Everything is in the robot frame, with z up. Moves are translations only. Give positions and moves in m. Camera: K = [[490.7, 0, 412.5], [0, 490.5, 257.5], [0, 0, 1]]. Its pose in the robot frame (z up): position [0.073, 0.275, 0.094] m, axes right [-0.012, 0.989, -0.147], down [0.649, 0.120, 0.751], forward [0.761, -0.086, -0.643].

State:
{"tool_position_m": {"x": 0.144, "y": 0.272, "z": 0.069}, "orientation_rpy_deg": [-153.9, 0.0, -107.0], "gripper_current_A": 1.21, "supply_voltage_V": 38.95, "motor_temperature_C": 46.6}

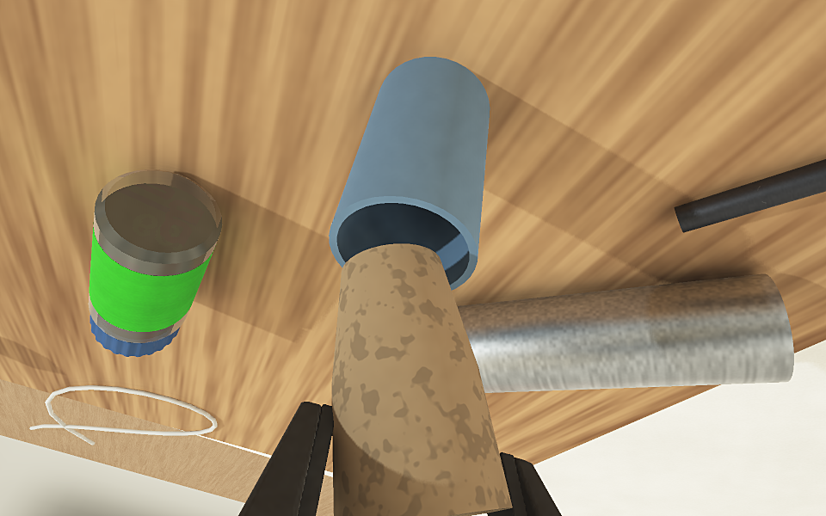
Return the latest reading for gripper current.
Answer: 1.21 A
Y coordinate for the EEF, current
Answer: 0.272 m
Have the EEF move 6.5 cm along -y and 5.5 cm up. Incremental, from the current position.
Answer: {"x": 0.000, "y": -0.065, "z": 0.055}
